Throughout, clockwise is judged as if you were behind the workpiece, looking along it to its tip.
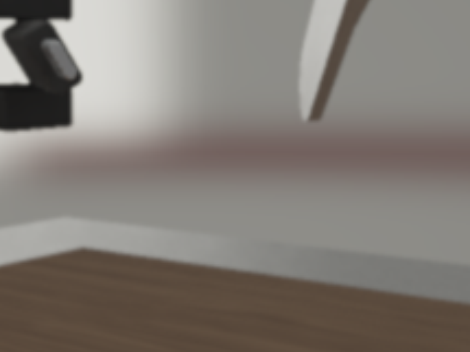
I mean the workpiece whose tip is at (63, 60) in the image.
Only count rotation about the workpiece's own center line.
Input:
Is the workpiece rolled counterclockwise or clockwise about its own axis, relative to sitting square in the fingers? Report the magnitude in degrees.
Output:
32° clockwise

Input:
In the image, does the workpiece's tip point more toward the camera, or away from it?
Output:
Toward
